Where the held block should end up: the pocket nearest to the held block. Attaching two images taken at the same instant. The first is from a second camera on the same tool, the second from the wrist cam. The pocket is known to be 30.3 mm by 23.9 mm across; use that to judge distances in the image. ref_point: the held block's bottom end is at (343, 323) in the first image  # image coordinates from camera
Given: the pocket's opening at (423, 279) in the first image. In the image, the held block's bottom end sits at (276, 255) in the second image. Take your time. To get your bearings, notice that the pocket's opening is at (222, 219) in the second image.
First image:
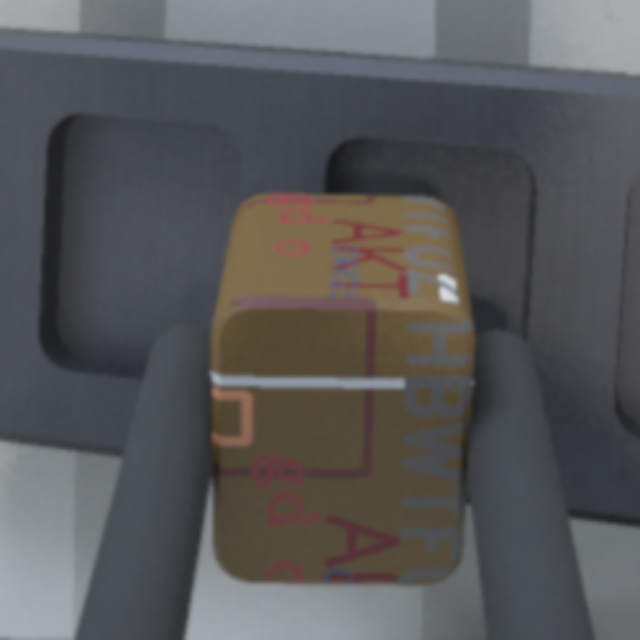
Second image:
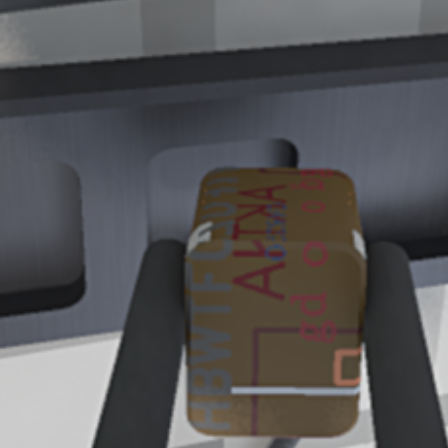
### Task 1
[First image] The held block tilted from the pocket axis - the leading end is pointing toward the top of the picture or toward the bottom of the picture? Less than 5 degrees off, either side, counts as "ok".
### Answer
Up
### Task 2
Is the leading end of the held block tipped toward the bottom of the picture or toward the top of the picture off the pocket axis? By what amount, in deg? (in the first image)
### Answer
Up, 15 degrees
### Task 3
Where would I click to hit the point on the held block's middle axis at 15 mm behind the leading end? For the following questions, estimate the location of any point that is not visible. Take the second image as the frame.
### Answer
(275, 309)
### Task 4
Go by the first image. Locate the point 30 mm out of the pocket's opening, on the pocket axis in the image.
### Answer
(360, 345)
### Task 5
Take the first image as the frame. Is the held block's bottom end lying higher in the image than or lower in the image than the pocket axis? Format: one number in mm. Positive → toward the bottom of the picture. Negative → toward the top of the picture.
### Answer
2
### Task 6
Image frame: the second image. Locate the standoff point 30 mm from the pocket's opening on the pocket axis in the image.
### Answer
(262, 364)
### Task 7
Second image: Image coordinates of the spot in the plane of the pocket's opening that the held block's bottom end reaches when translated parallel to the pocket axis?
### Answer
(258, 201)
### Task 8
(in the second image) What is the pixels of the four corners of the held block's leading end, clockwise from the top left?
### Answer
(204, 169), (351, 171), (343, 336), (204, 334)
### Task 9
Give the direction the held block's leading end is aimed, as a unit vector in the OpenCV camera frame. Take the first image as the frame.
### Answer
[-0.02, -0.30, 0.95]
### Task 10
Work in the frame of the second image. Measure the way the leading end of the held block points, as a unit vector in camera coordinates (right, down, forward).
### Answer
[-0.02, -0.30, 0.95]
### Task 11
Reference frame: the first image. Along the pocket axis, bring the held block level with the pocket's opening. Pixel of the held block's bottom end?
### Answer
(370, 297)
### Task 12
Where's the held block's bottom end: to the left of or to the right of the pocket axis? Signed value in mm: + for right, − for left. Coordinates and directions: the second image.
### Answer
6
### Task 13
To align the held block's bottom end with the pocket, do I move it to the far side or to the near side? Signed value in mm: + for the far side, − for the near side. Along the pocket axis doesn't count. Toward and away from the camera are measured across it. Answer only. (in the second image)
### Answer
1
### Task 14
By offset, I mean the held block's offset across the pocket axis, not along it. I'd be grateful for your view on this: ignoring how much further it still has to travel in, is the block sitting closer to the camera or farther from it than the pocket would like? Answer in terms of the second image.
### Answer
closer
